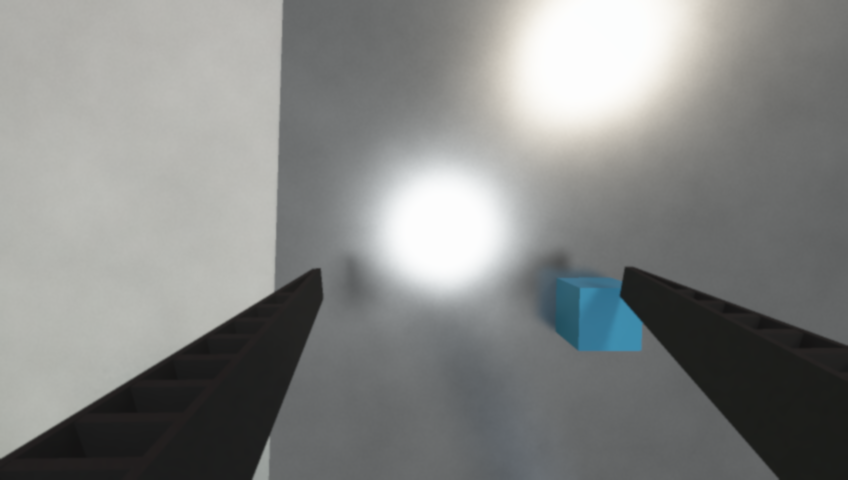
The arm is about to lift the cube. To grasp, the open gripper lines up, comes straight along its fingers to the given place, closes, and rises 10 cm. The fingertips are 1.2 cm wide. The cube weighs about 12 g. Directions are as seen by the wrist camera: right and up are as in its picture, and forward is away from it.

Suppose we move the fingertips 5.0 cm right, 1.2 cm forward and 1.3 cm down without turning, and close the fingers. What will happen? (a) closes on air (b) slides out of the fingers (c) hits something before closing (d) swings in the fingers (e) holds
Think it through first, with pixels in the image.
Open fingertips: (463, 314) and (736, 312)
Their height above the table: 1.7 cm
Way in: clear.
The fingers overlap it by 0.8 cm from their tips.
Width at the pads: 2.2 cm
Once gripped, the pads press on it head-on.
Weight: about 12 g
Center of mass: (595, 311)
The pads can hold that.
Answer: e

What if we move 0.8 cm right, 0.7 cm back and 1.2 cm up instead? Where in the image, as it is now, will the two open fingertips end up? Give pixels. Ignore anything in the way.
(341, 251) and (658, 249)

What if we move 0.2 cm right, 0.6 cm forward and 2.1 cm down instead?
(332, 337) and (618, 335)

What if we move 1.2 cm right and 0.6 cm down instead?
(355, 301) and (655, 298)

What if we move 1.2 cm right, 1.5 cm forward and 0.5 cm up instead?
(364, 267) and (634, 265)
